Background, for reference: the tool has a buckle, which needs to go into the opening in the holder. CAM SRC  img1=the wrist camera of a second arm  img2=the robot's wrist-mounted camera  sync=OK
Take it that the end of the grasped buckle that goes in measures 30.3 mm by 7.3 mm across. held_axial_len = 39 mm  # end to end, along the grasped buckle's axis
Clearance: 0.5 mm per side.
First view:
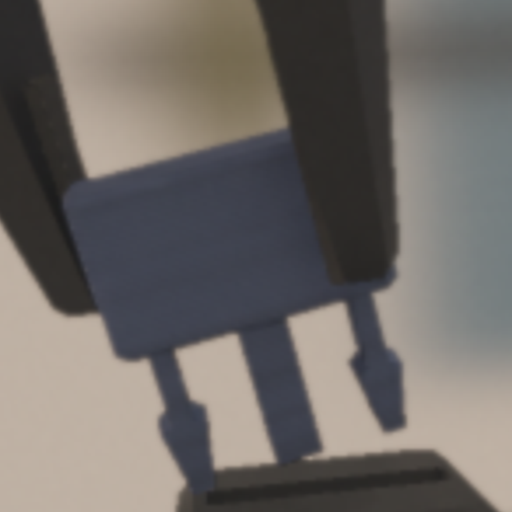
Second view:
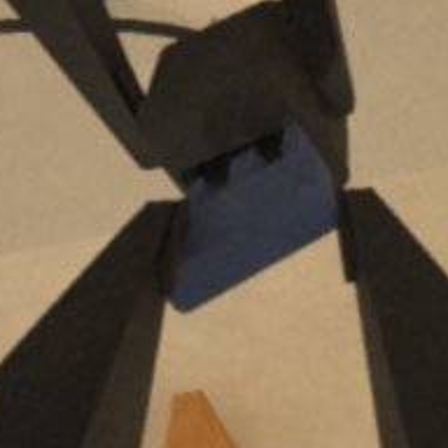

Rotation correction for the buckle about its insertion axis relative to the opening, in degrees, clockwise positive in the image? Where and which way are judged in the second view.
+2

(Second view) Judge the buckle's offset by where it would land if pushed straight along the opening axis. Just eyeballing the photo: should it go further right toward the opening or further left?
It should go further left.

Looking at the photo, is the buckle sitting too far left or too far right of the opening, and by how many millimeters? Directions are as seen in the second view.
Too far right, 2.1 mm

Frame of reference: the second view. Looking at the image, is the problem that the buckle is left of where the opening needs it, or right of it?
It's right of it.

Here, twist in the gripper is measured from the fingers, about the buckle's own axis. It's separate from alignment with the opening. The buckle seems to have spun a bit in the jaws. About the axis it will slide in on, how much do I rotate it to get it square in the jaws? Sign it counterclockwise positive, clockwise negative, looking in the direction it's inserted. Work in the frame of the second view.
-28°

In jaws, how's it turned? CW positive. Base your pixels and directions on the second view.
-28°

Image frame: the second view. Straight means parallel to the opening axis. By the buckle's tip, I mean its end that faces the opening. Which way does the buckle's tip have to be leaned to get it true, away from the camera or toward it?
Toward

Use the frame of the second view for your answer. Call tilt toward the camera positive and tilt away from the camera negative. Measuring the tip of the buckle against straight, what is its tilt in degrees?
-18°

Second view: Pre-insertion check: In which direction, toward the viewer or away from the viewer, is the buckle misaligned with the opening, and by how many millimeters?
Toward the viewer, 3.5 mm

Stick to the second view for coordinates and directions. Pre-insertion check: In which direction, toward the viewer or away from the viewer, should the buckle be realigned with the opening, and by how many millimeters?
Away from the viewer, 3.5 mm
